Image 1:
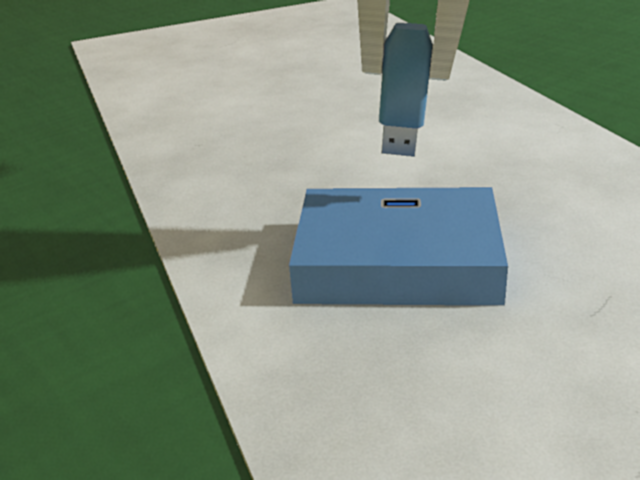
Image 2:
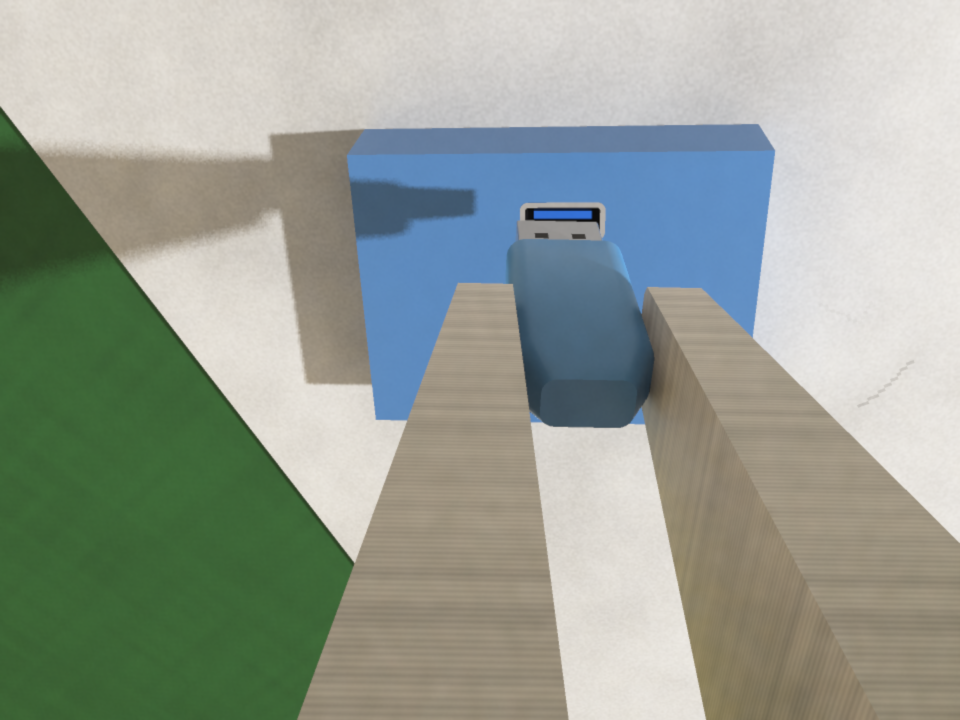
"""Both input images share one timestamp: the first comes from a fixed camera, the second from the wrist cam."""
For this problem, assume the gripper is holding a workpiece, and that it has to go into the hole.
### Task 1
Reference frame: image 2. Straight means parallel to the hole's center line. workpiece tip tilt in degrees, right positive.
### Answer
-5
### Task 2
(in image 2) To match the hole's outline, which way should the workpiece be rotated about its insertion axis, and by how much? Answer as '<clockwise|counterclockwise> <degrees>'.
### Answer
counterclockwise 4
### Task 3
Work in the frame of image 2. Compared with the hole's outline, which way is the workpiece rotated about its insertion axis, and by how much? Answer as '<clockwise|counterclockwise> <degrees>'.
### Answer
clockwise 4
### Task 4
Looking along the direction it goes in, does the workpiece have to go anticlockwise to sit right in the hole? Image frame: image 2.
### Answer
Yes
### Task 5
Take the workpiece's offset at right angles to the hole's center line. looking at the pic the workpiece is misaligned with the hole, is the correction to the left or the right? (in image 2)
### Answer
to the right
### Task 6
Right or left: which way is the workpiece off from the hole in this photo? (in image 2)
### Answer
It's off to the left.
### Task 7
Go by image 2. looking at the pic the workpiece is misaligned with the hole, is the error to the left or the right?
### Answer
to the left
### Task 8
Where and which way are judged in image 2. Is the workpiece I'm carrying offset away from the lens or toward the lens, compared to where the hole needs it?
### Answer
It's offset toward the lens.
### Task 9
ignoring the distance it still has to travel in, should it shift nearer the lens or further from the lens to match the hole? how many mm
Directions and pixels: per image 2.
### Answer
further from the lens, 4.7 mm
